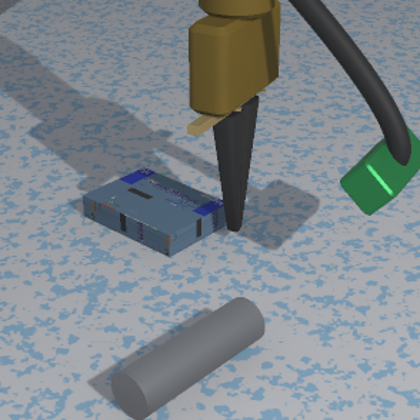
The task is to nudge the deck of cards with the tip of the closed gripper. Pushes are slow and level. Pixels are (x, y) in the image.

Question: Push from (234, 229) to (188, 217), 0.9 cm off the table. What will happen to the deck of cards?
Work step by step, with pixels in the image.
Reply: In the image, it goes mostly left.
The center of mass is at (155, 209).
The push's line passes through the center of mass.
Pushing left, through the center of mass, slides it with almost no turn.
Answer: It slides along with almost no turn.
